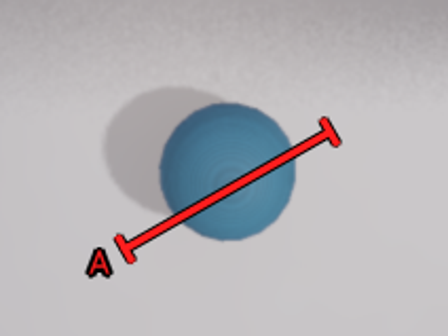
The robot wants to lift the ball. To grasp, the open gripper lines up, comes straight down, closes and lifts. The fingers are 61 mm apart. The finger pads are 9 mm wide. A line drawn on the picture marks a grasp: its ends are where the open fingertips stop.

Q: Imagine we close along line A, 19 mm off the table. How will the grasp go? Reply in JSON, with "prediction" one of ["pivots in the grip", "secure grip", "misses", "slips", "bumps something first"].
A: {"prediction": "secure grip"}
